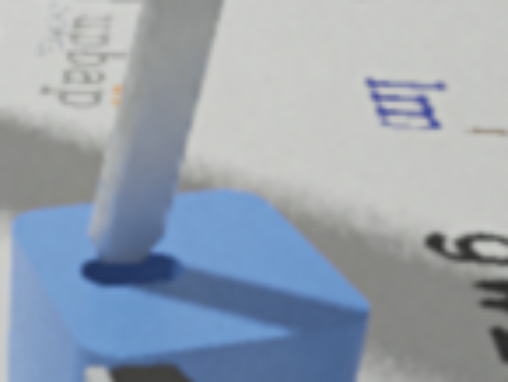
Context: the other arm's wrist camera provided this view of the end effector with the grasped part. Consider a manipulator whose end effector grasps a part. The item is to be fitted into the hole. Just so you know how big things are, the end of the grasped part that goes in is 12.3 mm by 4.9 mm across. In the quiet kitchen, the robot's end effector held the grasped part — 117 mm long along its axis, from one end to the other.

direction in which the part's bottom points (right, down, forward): [-0.14, 0.89, 0.43]
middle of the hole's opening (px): [132, 269]
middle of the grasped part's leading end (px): [120, 257]
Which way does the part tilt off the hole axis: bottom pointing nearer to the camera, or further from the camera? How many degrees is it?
2° nearer
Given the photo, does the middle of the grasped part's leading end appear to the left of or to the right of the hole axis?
left
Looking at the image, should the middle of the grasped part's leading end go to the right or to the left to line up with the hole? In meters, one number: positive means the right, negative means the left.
0.0019
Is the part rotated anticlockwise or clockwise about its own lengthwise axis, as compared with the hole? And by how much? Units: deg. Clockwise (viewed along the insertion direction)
6° anticlockwise
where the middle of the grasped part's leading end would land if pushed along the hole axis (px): [120, 266]
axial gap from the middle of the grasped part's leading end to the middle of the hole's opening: 0.0016 m
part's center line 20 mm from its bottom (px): [149, 139]
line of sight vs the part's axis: 62°
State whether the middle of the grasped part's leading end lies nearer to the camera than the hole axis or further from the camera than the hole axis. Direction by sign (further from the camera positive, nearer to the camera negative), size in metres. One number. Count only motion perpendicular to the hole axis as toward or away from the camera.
0.0004
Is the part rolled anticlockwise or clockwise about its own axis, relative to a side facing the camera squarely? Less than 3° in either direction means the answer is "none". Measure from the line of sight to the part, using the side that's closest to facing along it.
anticlockwise
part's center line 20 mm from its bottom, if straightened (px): [129, 138]
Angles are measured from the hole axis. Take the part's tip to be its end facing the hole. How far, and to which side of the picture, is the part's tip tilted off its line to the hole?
8° to the left
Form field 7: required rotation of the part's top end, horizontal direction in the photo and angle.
Left, 8°
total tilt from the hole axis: 8°
